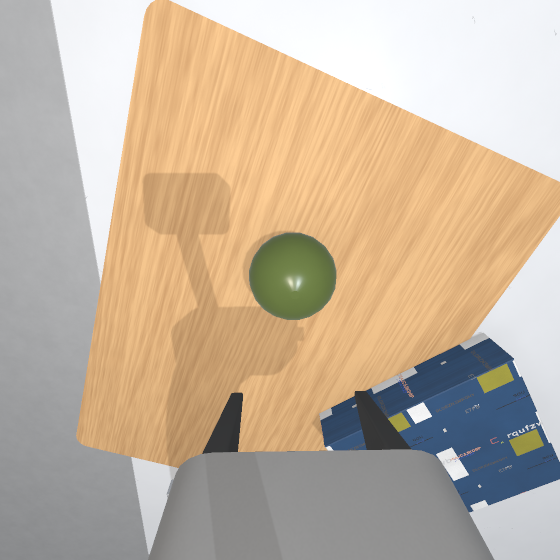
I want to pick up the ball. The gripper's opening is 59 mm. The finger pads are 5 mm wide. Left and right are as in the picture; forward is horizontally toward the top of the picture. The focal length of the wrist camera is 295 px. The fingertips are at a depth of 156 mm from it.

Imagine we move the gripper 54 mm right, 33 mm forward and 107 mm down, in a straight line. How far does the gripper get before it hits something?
About 76 mm
